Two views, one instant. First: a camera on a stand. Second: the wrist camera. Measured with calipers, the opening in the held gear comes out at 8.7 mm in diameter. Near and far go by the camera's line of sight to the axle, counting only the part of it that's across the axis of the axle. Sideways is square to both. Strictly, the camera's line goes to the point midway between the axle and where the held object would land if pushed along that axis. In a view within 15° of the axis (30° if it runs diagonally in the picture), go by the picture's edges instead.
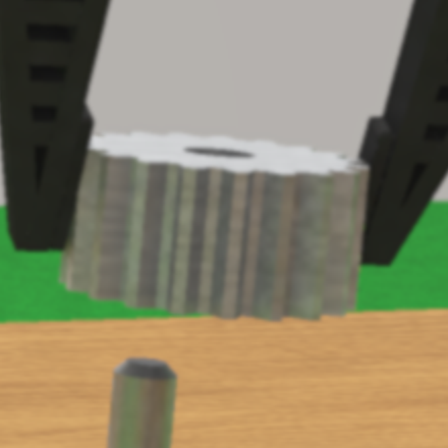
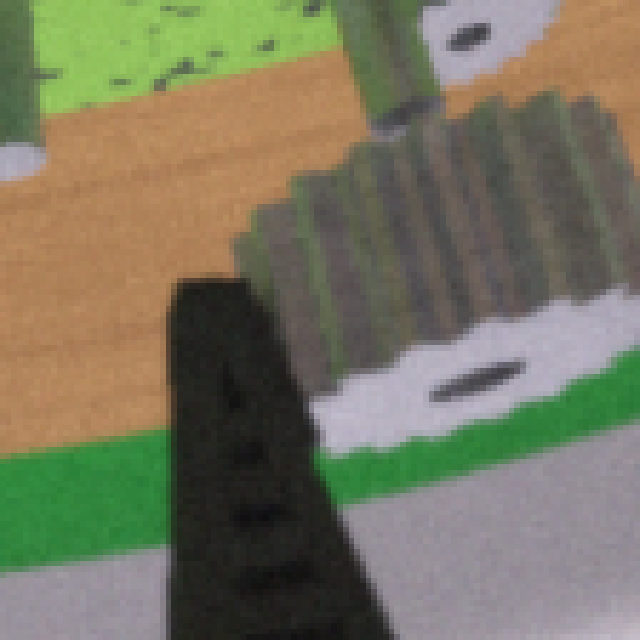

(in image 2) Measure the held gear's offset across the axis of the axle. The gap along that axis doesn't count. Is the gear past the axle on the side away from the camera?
No

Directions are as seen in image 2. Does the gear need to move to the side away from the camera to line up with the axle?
Yes
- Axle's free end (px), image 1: [146, 361]
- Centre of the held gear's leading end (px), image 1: [206, 293]
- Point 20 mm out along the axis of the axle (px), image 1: [160, 201]
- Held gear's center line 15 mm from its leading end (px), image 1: [217, 172]
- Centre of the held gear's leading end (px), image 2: [426, 198]
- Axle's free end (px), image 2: [412, 132]
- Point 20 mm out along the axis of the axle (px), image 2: [469, 324]
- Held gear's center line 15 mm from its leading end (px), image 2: [470, 355]
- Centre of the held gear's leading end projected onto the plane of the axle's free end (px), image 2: [396, 103]
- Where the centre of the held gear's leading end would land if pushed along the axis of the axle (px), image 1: [199, 372]

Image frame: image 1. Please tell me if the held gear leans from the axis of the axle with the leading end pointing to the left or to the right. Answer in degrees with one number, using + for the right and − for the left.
0.0
